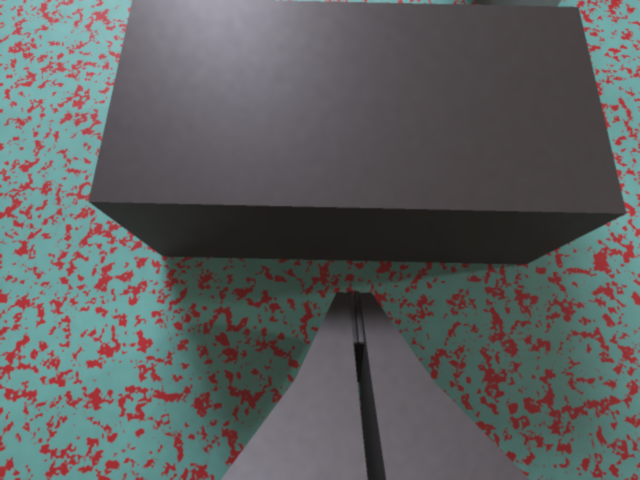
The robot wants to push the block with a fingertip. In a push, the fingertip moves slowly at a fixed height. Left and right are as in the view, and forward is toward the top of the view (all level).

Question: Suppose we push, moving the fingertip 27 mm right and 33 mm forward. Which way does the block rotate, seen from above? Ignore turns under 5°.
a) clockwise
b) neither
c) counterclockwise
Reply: c

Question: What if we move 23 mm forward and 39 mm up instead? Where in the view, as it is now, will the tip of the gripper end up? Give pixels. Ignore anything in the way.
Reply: (364, 180)

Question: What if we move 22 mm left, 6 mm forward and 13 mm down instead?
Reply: (283, 299)
